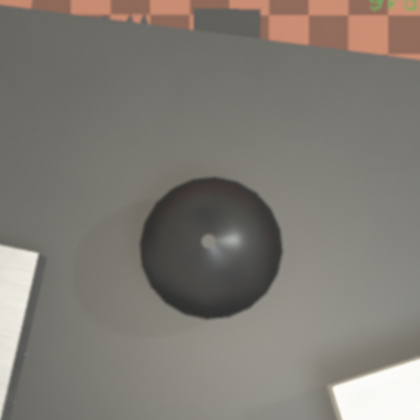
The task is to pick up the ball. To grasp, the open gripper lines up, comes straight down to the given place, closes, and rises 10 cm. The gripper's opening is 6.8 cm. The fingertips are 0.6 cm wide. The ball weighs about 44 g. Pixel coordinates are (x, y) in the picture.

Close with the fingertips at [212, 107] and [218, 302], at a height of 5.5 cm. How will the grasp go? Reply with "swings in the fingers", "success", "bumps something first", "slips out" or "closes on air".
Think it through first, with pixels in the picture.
Way in: clear.
Between the pads: nothing. They close 0.3 cm short of it.
Answer: closes on air
